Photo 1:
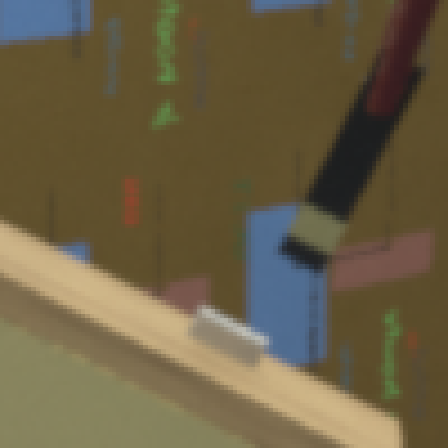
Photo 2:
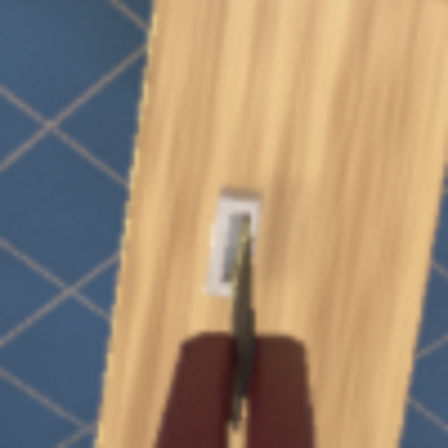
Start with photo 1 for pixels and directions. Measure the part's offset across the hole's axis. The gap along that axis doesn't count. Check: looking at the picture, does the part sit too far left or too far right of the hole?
Too far right
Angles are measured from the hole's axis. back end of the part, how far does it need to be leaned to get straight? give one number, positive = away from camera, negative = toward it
+3°
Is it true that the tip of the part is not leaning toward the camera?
Yes
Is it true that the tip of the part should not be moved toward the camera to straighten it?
No
